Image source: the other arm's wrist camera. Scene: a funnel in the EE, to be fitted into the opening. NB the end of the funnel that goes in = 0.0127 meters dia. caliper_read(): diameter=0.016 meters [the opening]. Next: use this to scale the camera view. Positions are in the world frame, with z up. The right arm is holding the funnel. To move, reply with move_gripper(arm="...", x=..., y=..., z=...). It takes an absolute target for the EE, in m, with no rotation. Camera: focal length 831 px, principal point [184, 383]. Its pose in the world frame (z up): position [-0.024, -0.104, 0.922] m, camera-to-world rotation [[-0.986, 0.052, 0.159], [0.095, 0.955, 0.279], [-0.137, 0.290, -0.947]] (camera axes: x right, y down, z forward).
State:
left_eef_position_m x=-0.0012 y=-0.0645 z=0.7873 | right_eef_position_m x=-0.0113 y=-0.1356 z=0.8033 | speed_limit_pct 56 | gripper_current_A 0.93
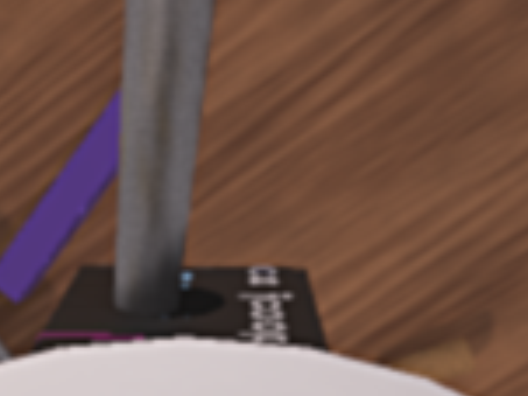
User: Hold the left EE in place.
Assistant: move_gripper(arm="left", x=-0.0012, y=-0.0645, z=0.7873)
